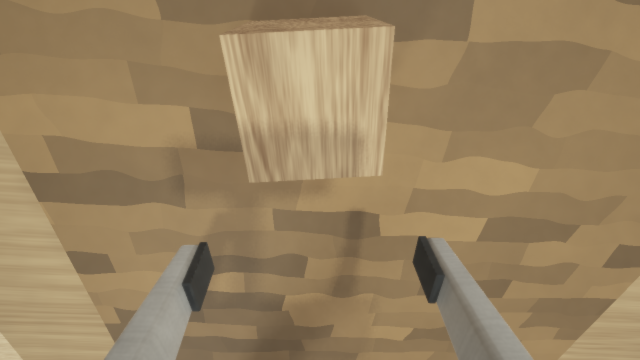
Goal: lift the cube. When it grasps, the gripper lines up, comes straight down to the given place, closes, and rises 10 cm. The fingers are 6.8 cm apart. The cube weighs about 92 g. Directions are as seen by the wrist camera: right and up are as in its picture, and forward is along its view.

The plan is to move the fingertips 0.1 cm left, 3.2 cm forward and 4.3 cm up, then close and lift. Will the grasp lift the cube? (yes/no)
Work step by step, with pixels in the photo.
Open fingertips: (237, 139) and (390, 136)
Their height above the table: 3.3 cm
Way in: clear.
The fingers overlap it by 2.0 cm from their tips.
Width at the pads: 5.3 cm
Once gripped, the pads press on it head-on.
Weight: about 92 g
Center of mass: (311, 93), 1.8 cm horizontally from the middle of where it's gripped
The pads can hold that.
Answer: yes

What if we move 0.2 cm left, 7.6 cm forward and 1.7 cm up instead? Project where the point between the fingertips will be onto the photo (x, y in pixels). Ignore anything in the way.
(314, 192)

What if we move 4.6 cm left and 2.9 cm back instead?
(113, 282)
